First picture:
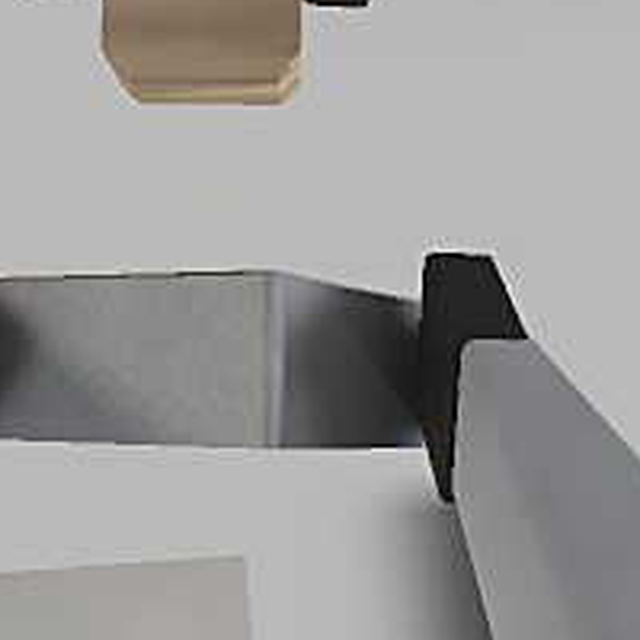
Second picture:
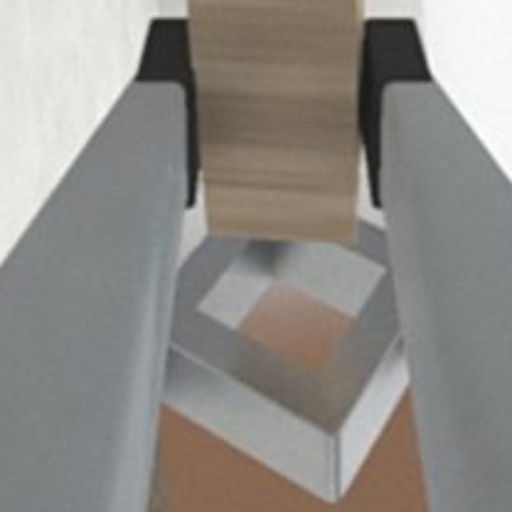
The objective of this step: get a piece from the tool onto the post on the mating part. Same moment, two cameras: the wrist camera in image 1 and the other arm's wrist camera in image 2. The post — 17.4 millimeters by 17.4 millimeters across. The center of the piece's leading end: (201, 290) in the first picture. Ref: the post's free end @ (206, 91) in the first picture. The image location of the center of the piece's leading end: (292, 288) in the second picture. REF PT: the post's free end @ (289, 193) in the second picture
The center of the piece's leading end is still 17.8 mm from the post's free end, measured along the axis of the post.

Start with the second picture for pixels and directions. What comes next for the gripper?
Turn the piece 26 degrees clockwise, as seen from its back end. Then push it straight on.
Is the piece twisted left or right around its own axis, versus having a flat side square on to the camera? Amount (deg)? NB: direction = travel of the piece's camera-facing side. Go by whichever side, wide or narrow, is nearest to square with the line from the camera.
33 degrees left
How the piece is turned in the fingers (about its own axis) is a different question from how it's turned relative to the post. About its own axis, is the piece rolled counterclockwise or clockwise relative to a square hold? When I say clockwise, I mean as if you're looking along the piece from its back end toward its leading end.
counterclockwise
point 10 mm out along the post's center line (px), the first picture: (203, 200)
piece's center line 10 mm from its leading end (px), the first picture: (199, 407)
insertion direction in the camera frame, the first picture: [0.02, -0.96, 0.27]
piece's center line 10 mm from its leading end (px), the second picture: (294, 339)
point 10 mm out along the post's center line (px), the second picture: (291, 249)
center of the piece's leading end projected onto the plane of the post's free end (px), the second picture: (289, 191)
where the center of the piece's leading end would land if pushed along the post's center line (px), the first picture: (206, 91)
